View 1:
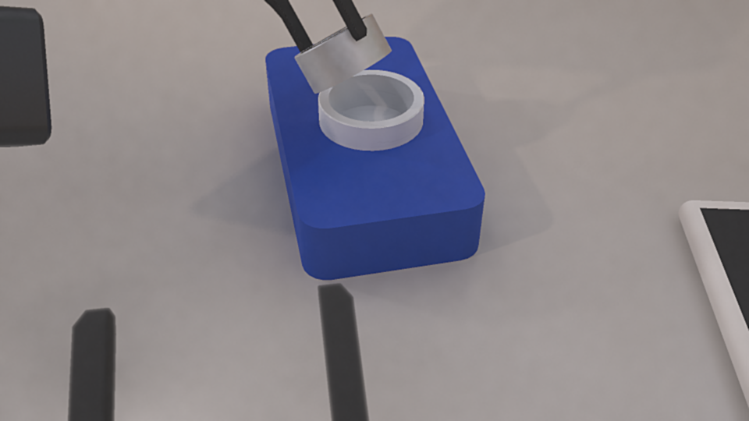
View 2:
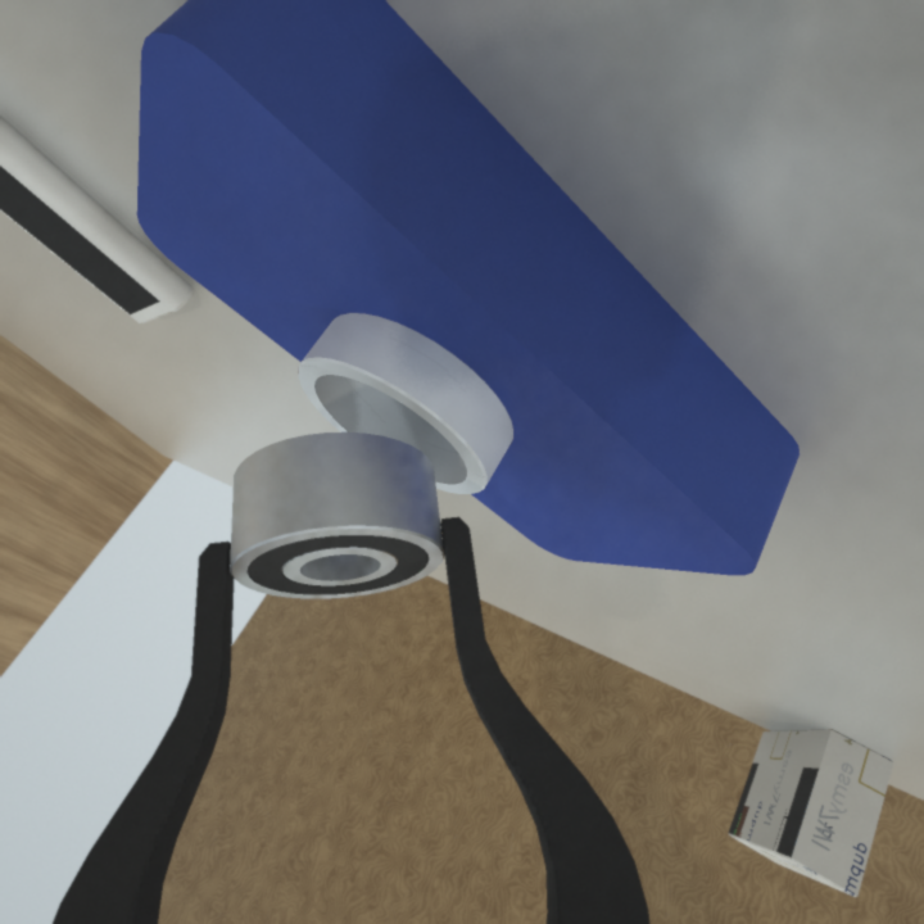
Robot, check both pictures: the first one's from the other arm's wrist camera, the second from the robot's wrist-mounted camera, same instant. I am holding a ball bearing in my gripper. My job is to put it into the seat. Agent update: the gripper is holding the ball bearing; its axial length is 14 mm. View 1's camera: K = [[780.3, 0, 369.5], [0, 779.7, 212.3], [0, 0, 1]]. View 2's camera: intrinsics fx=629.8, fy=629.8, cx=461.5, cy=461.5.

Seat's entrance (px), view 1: [371, 97]
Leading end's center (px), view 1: [352, 71]
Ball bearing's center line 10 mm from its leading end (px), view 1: [338, 45]
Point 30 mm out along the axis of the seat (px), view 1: [371, 20]
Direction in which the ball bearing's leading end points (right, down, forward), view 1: [0.48, 0.84, 0.25]
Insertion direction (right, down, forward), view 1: [0.00, 0.75, 0.66]
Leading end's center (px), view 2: [337, 482]
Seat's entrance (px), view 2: [390, 433]
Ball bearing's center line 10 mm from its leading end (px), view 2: [339, 543]
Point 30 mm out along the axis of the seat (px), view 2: [290, 583]
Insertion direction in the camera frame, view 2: [0.49, -0.81, 0.33]
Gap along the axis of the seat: 14.0 mm
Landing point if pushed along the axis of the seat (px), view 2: [385, 411]
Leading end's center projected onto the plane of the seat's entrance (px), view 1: [353, 106]

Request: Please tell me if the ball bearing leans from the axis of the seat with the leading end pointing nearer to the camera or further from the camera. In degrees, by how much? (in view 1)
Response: Nearer, 25.1°

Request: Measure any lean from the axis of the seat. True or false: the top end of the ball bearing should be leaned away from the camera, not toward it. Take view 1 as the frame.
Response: False

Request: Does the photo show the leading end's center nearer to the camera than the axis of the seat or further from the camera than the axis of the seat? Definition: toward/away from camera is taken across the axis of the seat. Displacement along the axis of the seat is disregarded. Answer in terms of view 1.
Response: Nearer

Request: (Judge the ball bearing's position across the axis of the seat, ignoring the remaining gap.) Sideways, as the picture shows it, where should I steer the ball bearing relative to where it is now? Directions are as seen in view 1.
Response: Further right

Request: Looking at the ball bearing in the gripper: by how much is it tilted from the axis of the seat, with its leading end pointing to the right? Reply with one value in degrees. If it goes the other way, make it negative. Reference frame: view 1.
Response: 28.2

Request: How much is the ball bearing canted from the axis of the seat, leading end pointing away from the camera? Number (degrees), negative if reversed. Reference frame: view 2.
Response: 19.3

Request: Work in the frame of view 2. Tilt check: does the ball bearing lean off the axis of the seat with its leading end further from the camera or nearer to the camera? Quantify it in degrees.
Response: Further, 19.3°
